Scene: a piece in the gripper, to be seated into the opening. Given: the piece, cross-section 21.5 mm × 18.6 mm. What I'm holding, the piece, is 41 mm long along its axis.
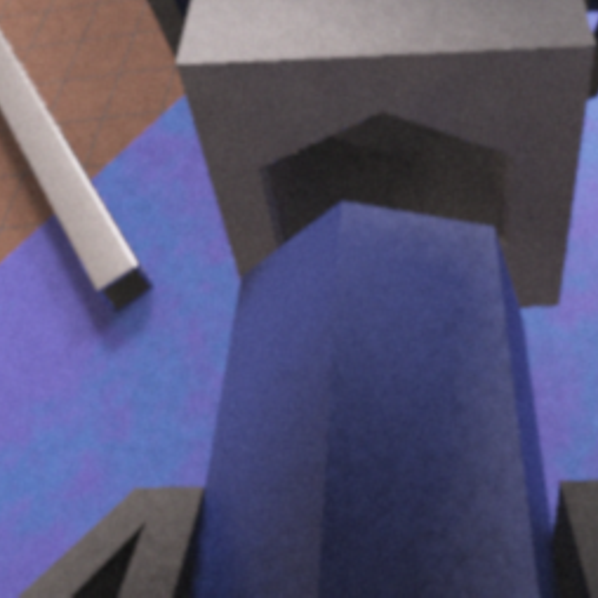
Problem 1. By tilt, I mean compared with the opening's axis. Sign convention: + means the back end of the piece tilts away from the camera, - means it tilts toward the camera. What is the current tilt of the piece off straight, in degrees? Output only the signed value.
-5
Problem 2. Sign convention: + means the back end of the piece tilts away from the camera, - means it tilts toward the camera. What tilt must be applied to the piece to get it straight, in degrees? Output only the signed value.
+5
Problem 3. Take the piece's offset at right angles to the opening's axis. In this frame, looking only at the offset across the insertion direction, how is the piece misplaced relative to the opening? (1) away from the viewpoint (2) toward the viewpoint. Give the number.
2
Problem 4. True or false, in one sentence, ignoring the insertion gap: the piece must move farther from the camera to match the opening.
True, it must move farther from the camera.
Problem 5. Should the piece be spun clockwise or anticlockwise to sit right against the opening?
clockwise
